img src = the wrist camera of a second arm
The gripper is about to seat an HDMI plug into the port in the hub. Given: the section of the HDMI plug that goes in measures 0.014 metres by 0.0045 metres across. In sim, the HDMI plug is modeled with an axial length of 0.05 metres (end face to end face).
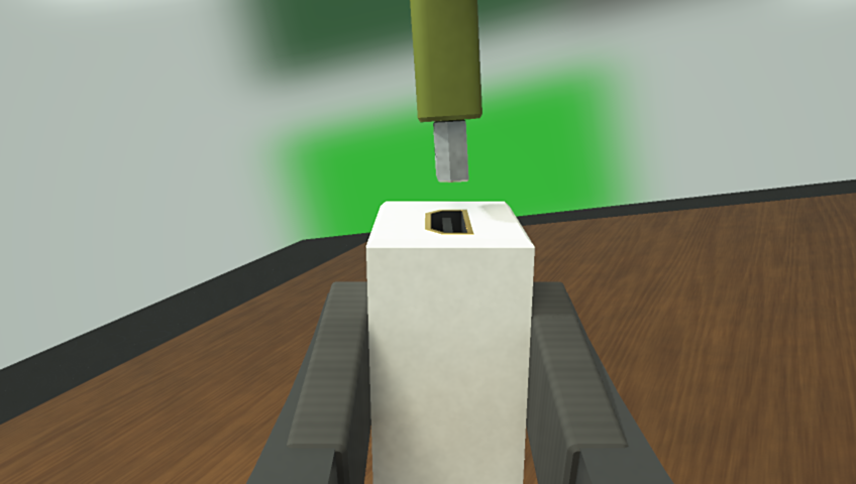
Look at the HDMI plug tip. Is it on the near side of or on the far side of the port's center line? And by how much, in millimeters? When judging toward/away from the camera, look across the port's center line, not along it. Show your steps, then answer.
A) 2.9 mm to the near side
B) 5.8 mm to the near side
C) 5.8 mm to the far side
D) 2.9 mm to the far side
Tip at [451, 178], port at [447, 221]
Gap along the axis ≈ 5.6 mm
Pushed straight in, it lands at [450, 212]
Its miss has a component of 8.4 px to the far side
Scale that way ≈ 1.45 px/mm
Offset = 8.4 / 1.45 = 5.8 mm
Answer: C
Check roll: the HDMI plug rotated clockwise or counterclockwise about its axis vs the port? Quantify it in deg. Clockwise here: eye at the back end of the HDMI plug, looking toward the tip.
counterclockwise, 1 deg
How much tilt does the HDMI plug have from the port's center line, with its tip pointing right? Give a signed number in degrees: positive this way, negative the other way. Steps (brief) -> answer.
Tip at [451, 178]
20 mm back along its center line: [444, 46]
If it were straight, that would be at [452, 45]
The difference has a component of 8.6 px left
At about 6.63 px/mm, that's 8.6 / 6.63 = 1.3 mm
Its back end leans asin(1.3 / 20) = 4° that way, so its tip points right
Answer: 4
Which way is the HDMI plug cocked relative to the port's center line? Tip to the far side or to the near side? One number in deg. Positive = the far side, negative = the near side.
-4
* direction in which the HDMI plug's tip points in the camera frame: [0.06, 0.98, 0.19]
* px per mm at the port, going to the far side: 1.5
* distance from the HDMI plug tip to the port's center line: 5.8 mm
